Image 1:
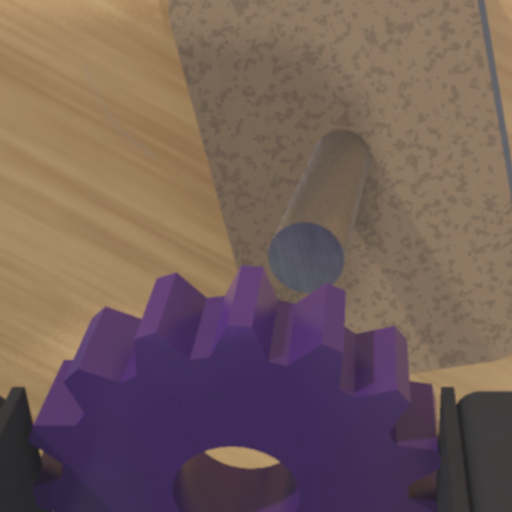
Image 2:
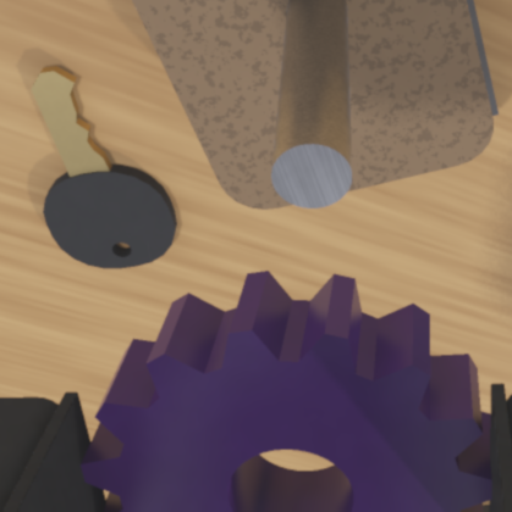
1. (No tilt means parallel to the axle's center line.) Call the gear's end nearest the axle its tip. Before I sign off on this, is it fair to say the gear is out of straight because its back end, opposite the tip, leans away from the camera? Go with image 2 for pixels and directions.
No

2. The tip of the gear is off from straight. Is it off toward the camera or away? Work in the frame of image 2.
away

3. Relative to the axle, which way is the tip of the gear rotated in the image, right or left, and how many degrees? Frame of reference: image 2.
Right, 5 degrees

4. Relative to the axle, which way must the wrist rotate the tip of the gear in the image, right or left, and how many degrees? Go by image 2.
Left, 5 degrees

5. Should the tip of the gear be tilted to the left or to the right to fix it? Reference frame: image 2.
The tip should be tilted to the left.
